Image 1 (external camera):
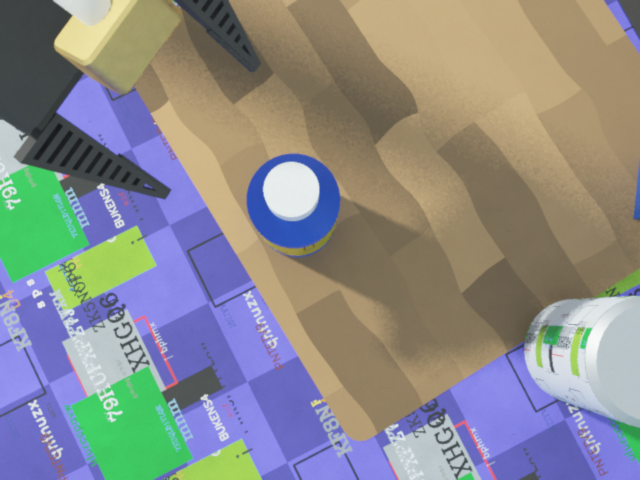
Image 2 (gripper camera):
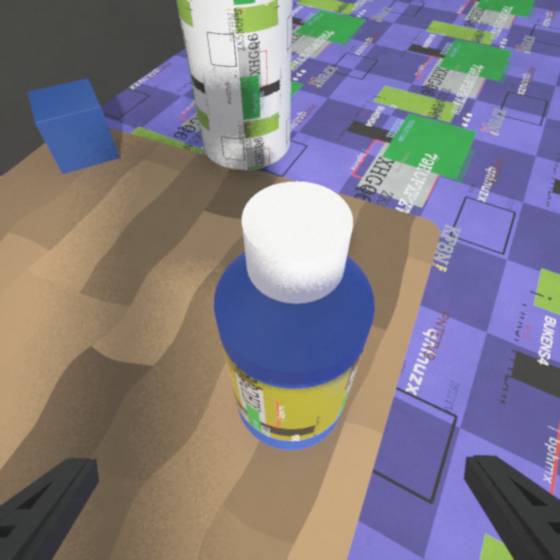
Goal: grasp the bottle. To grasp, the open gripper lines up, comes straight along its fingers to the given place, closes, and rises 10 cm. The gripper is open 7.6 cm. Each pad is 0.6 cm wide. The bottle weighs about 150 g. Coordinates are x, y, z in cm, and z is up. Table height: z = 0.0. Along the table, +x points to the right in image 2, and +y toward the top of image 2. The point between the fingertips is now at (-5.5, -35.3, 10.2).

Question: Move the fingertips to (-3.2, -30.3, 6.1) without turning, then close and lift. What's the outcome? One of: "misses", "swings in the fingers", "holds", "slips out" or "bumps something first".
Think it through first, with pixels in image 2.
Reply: Open fingertips: (240, 347) and (451, 345)
Their height above the table: 6.1 cm
Way in: a finger hits the bottle at (234, 360).
Answer: bumps something first

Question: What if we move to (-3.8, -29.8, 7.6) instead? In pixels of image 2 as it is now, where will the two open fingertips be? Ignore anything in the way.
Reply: (221, 312) and (446, 311)

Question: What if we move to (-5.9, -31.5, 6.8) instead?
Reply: (155, 369) and (386, 368)
